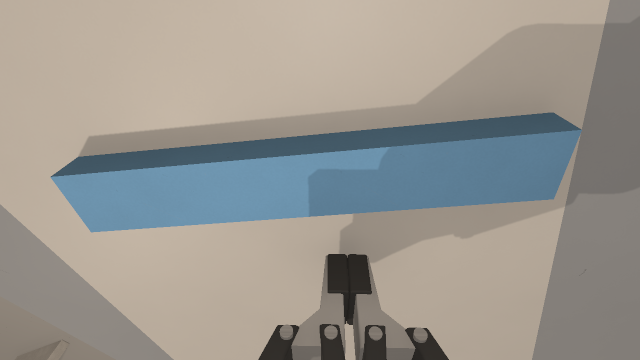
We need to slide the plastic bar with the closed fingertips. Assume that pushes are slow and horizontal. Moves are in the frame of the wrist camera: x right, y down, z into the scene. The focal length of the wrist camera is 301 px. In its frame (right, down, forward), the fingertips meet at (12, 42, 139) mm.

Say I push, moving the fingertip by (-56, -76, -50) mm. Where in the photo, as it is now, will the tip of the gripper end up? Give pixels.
(171, 65)

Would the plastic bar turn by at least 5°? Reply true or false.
true

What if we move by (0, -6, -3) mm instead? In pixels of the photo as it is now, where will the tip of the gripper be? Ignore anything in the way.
(346, 258)

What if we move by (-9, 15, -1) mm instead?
(326, 303)

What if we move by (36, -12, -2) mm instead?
(425, 246)
